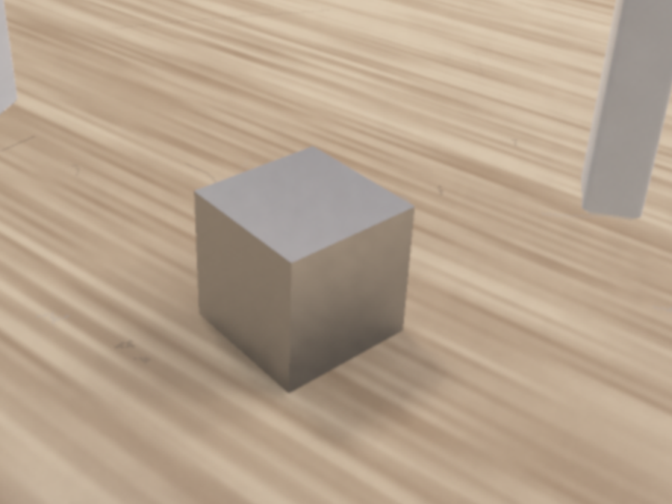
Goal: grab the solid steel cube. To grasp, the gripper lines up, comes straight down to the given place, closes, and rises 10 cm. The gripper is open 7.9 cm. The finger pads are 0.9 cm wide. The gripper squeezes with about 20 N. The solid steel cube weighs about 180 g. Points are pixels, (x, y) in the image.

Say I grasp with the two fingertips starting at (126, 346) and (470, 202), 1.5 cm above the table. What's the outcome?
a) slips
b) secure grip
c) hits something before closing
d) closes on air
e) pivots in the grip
b
